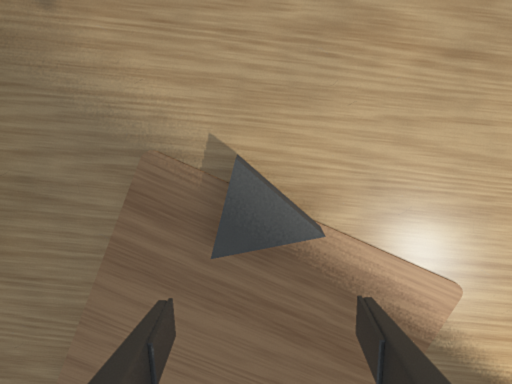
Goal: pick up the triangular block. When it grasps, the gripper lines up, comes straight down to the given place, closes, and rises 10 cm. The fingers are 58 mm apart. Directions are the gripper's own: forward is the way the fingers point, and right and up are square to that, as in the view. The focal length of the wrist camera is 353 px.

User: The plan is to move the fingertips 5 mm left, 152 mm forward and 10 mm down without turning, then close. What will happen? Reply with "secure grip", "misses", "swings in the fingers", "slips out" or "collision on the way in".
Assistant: collision on the way in

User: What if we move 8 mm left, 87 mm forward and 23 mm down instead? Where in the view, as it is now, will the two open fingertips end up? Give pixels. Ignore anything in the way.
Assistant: [200, 262] and [300, 261]
